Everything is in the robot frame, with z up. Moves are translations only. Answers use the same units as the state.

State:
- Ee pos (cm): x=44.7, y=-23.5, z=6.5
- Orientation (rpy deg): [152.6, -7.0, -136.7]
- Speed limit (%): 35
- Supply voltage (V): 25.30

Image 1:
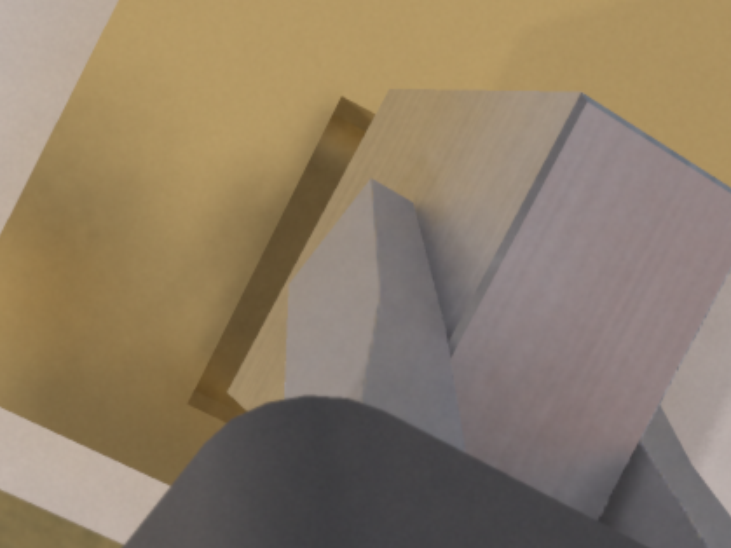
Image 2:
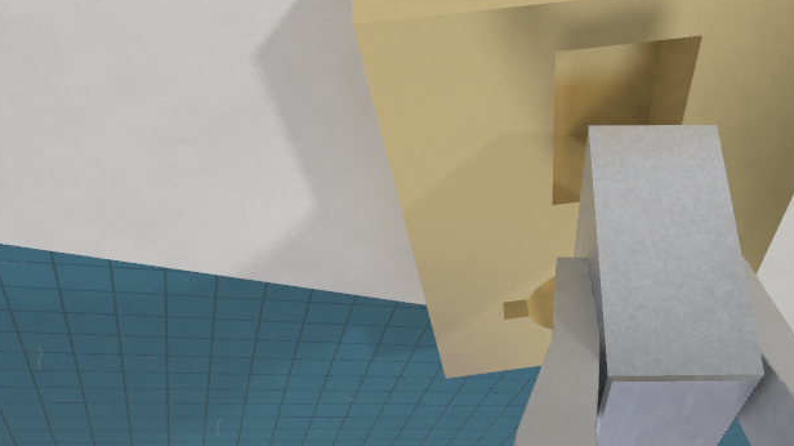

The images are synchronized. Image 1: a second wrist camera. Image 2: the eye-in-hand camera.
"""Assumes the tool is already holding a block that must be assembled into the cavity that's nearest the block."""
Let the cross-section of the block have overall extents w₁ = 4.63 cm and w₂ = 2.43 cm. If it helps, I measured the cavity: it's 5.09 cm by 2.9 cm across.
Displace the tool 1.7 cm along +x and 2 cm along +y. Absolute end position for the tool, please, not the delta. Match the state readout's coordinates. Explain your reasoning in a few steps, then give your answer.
Now at x=44.7, y=-23.5, z=6.5
Move by x=1.7, y=2.0, z=0.0
x: 44.7 + 1.7 = 46.4
y: -23.5 + 2.0 = -21.5
z: 6.5 + 0.0 = 6.5
Answer: x=46.4, y=-21.5, z=6.5

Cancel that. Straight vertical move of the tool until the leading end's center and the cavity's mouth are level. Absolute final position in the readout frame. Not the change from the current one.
x=44.7, y=-23.5, z=4.9
